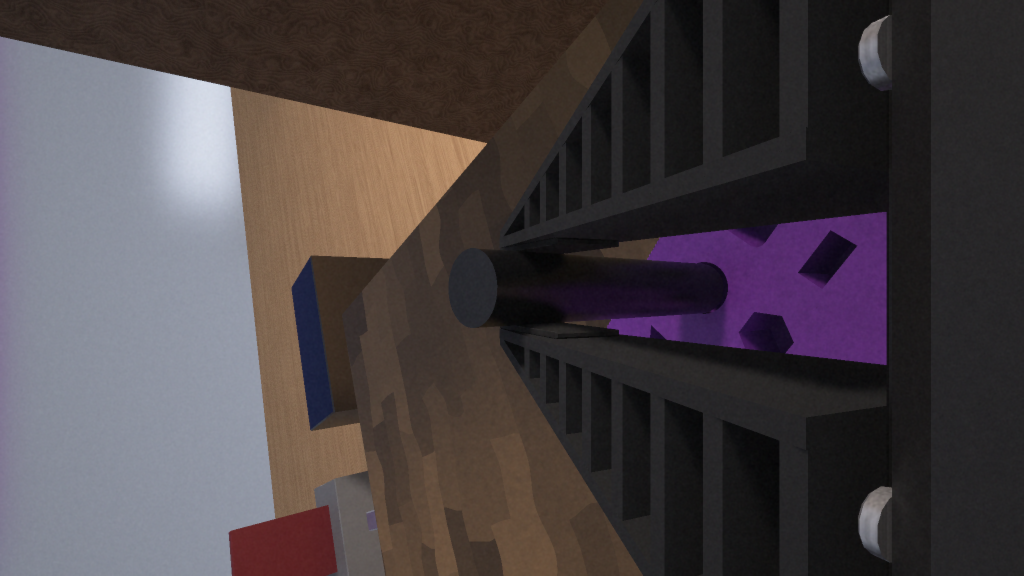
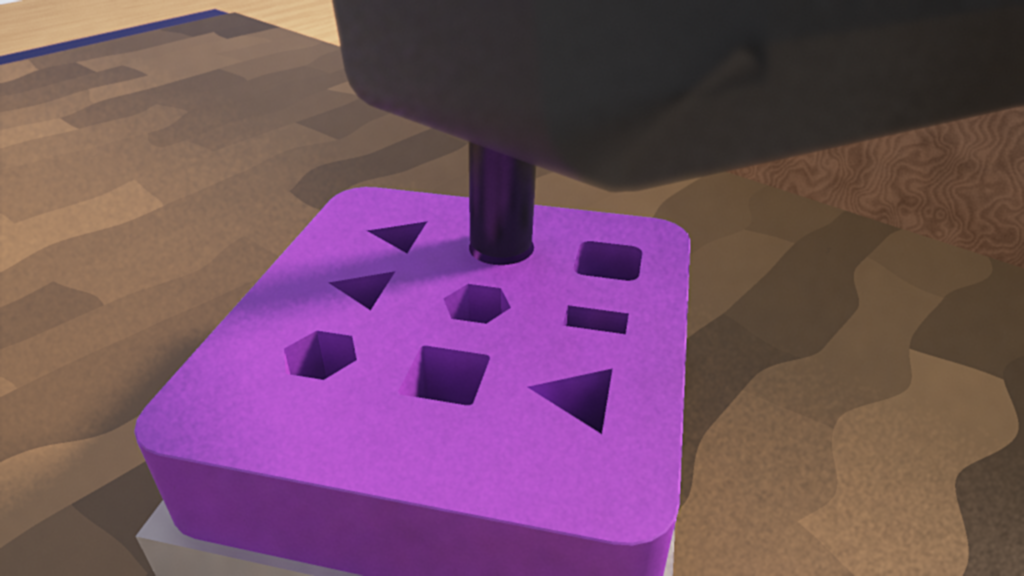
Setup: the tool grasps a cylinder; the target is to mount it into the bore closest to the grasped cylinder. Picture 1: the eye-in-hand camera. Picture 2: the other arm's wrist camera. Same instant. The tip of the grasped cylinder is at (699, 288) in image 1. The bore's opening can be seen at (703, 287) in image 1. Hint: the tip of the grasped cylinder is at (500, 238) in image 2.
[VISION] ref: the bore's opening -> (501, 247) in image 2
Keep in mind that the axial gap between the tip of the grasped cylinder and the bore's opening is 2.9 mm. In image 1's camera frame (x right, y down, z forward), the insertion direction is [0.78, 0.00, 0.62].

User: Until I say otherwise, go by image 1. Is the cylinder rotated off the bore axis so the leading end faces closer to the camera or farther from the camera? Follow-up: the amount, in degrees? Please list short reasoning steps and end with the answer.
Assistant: If it were straight, the cylinder would be seen about 31° from end-on
It's seen about 28° from end-on
Its back end leans 31 - 28 = 3° closer to the camera, so its leading end points farther from the camera
=> 3° farther
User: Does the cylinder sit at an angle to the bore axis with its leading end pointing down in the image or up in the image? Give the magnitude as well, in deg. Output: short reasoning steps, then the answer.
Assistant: Leading end at (699, 288)
50 mm back along its center line: (614, 288)
If it were straight, that would be at (606, 288)
The difference has a component of 0.3 px up in the image
At about 3.38 px/mm, that's 0.3 / 3.38 = 0.1 mm
Its back end leans asin(0.1 / 50) = 0° that way
=> 0°
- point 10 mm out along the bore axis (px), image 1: (687, 287)
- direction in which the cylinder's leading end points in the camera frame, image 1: [0.74, 0.00, 0.67]
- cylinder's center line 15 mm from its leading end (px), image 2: (501, 193)
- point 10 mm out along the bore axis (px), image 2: (501, 216)
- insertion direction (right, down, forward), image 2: [0.00, 0.81, 0.59]
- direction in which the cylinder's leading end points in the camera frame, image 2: [-0.02, 0.78, 0.63]
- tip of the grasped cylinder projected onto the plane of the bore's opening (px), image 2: (501, 247)
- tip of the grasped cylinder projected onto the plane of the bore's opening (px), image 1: (703, 288)
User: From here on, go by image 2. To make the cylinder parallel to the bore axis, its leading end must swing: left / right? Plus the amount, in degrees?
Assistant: 1° right
